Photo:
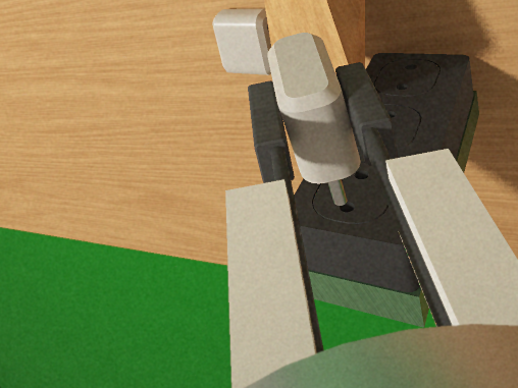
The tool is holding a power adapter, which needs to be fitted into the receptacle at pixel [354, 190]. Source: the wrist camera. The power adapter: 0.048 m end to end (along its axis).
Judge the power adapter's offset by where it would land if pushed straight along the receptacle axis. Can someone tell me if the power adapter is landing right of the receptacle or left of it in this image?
It's landing left of it.
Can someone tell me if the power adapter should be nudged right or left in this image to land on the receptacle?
It should be nudged right.
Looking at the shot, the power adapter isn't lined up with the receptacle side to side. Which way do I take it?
Right
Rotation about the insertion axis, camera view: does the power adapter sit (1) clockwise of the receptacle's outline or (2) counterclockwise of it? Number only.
2
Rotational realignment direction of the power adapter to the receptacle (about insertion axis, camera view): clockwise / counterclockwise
clockwise
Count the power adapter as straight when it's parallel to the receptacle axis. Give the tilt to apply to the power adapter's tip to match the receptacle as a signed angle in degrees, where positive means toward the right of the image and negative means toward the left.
-4°
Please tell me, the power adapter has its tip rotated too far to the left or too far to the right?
Too far to the right.
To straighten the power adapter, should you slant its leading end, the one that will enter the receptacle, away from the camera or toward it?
toward
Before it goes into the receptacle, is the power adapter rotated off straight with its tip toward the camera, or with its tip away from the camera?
It's rotated with its tip away from the camera.
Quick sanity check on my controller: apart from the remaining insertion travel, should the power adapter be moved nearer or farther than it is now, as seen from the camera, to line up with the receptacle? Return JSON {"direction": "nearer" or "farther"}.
{"direction": "farther"}
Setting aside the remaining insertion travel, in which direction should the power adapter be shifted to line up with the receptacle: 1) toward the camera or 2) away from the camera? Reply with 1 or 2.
2
